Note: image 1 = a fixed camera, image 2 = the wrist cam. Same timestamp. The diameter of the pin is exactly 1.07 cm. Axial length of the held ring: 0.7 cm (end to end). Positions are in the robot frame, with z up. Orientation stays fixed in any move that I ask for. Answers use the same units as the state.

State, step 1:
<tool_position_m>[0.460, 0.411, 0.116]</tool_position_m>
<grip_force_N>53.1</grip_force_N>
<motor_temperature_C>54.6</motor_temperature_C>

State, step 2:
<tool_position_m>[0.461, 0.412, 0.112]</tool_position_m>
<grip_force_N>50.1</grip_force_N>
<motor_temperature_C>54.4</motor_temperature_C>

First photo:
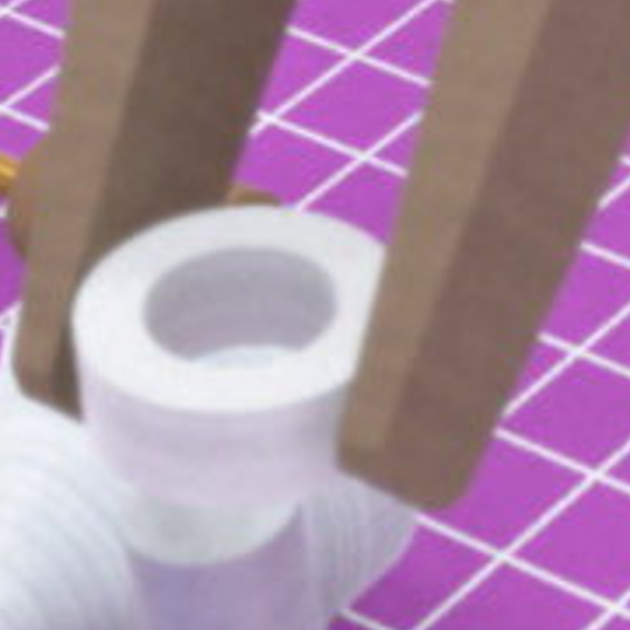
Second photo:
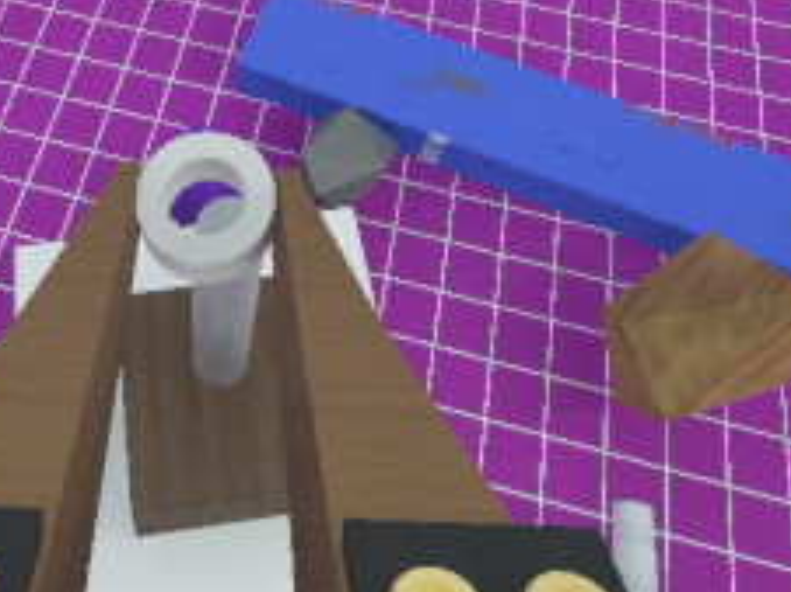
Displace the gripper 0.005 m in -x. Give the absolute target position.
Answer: [0.456, 0.412, 0.112]
